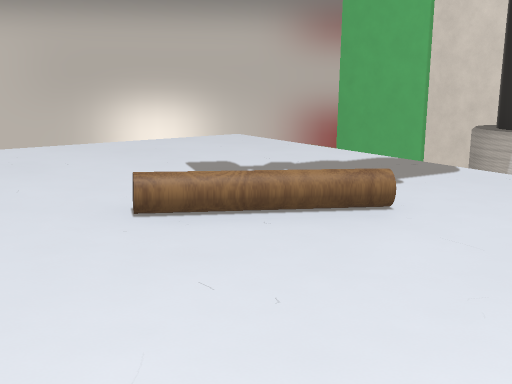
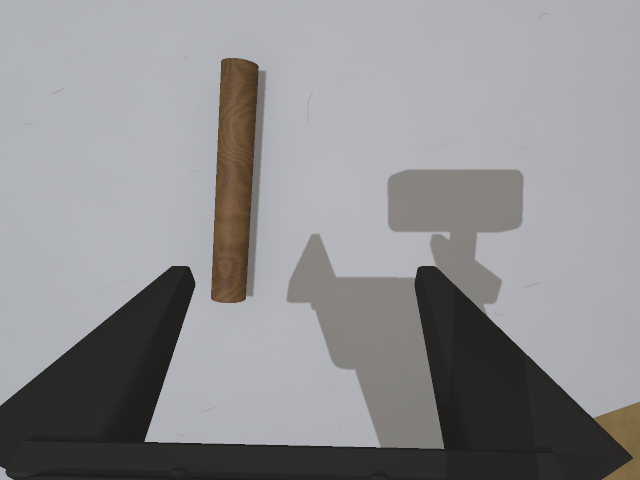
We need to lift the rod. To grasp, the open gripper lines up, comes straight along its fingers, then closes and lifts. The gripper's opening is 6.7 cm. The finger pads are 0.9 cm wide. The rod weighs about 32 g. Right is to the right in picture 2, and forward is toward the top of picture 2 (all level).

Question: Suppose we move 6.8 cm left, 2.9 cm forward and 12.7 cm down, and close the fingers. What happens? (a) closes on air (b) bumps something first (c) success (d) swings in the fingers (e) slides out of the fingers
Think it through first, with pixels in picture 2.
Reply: Open fingertips: (162, 187) and (266, 186)
Their height above the table: 0.6 cm
Way in: clear.
The fingers overlap it by 2.3 cm from their tips.
Width at the pads: 2.2 cm
Once gripped, the pads press on it head-on.
Weight: about 32 g
Center of mass: (234, 185)
The pads can hold that.
Answer: c

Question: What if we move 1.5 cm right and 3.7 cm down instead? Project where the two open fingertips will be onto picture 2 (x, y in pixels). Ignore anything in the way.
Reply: (265, 255) and (435, 255)

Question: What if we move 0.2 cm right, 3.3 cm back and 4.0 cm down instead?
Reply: (236, 332) and (396, 333)

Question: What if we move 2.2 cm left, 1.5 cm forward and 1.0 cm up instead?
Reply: (96, 229) and (341, 228)

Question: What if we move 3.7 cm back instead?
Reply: (197, 391) and (412, 395)
